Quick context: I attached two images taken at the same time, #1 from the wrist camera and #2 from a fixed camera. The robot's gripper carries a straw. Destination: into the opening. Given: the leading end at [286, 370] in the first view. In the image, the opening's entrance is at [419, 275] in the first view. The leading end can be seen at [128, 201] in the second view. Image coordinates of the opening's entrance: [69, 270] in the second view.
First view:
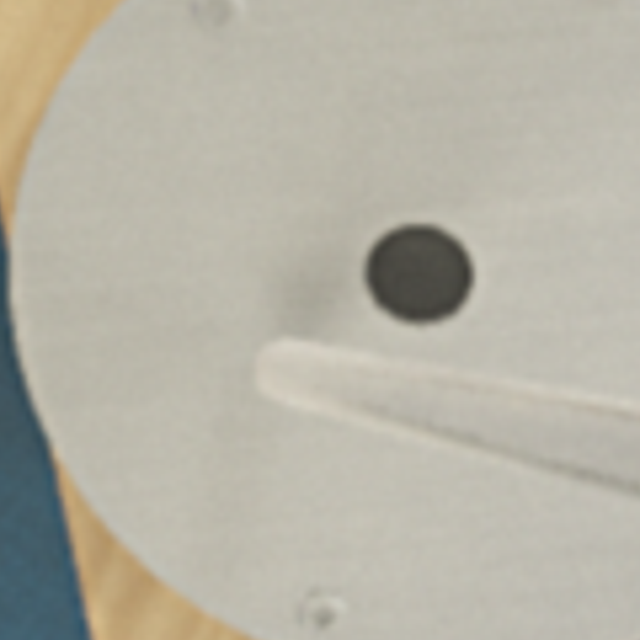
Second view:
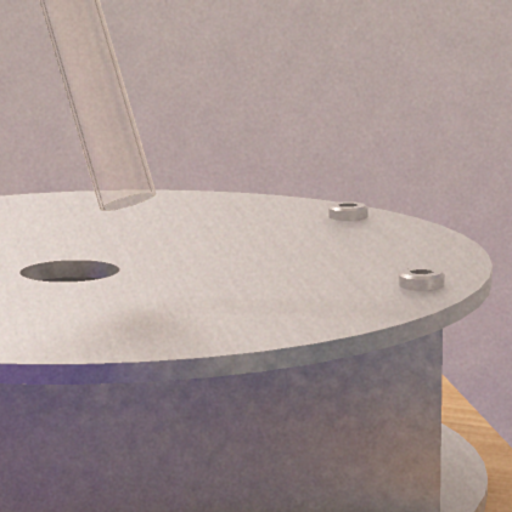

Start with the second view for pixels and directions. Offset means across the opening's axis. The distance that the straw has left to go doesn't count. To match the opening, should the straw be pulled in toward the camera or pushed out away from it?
Pushed out

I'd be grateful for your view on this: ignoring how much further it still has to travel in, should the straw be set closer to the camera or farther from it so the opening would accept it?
farther

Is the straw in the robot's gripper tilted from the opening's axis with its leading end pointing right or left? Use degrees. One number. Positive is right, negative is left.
14

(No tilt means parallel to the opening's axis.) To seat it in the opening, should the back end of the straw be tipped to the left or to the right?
right

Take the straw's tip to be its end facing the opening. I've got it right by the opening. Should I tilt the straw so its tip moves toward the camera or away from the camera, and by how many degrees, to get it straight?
Tip away from the camera, 22°

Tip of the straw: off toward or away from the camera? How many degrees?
Toward, 22°

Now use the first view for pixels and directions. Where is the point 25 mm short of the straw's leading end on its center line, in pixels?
[346, 384]

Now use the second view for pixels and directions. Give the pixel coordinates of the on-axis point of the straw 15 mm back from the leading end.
[95, 90]

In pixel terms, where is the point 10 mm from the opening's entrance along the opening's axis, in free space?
[67, 198]

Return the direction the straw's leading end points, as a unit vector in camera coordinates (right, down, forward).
[0.28, 0.95, -0.11]

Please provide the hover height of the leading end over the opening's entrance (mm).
12.2

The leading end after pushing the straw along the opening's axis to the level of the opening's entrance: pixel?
[130, 295]

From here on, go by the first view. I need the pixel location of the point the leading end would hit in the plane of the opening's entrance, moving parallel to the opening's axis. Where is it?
[297, 338]

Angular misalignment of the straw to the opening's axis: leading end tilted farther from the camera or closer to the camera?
Farther
